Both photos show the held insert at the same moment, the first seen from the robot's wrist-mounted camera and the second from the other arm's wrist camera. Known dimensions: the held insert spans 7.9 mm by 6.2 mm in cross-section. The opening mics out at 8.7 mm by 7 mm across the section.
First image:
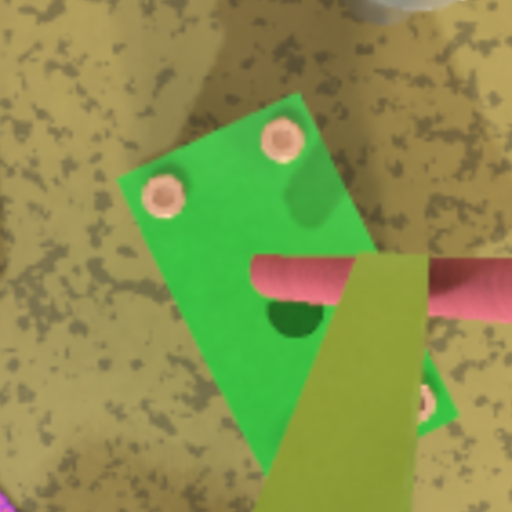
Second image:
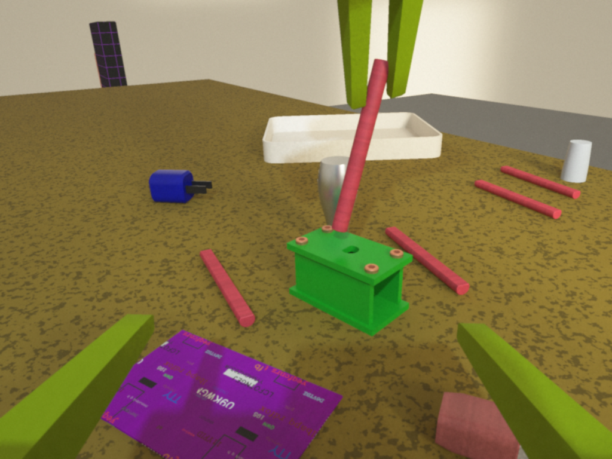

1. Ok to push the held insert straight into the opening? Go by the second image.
Not yet. Tilt the held insert's rear end 14° to the left and 8° nearer to the camera, pivoting on its tip. Turn it 28° anticlockwise, as seen from its rear end. Move the held insert 5.6 mm to the right and 4.3 mm nearer to the camera. Then slide it straight in.
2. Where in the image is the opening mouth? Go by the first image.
x=295, y=309
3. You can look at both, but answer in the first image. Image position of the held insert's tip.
x=275, y=270
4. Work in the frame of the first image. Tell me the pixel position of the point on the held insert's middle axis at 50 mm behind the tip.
x=420, y=278
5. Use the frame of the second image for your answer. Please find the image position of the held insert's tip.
x=339, y=229
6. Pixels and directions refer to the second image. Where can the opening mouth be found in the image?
x=350, y=249
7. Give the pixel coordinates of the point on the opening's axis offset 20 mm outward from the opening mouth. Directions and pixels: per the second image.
x=350, y=211
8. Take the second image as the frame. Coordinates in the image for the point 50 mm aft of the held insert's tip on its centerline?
x=365, y=129
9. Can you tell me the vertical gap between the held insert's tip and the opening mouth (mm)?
8.6 mm
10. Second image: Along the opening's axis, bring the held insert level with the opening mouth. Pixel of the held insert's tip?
x=339, y=245
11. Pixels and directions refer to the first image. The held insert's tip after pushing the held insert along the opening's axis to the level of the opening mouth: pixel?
x=272, y=267
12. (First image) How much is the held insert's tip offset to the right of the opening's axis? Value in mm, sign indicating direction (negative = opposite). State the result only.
-3.4
